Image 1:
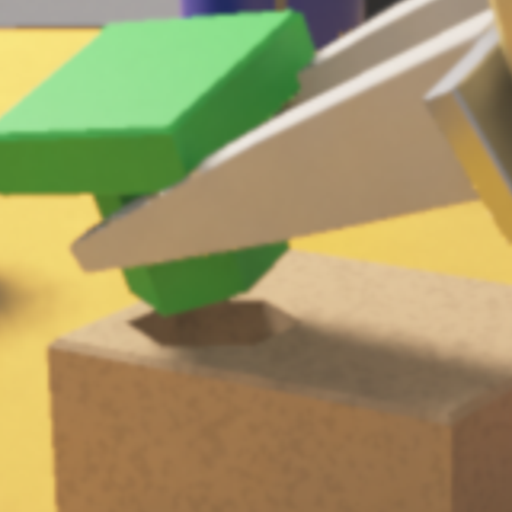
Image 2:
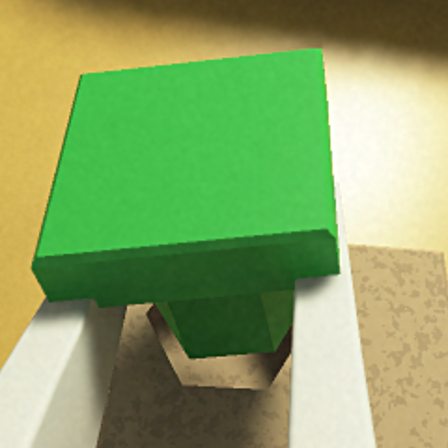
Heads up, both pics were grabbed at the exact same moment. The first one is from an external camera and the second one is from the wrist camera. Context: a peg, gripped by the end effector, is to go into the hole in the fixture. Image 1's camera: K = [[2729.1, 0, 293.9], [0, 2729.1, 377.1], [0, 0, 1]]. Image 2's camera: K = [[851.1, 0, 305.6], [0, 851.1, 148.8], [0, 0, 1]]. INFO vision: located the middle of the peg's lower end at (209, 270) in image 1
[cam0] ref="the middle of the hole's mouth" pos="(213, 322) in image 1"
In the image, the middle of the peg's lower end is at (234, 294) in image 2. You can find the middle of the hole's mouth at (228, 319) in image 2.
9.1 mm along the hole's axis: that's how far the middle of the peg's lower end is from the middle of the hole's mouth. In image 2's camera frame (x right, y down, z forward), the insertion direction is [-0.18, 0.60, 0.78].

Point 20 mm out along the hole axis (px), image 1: (209, 209)
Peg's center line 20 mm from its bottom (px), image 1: (172, 168)
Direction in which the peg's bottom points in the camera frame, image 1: [0.30, 0.84, 0.45]
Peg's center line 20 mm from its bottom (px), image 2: (213, 221)
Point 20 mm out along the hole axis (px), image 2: (241, 266)
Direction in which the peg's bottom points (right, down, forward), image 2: [0.11, 0.71, 0.69]
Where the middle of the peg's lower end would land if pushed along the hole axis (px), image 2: (228, 317)
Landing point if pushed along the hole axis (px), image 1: (211, 321)
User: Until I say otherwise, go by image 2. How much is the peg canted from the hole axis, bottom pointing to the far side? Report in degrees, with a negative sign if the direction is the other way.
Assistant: -6
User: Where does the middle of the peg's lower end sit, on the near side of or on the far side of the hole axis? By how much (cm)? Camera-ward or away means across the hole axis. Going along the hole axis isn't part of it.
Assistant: 0.0 cm
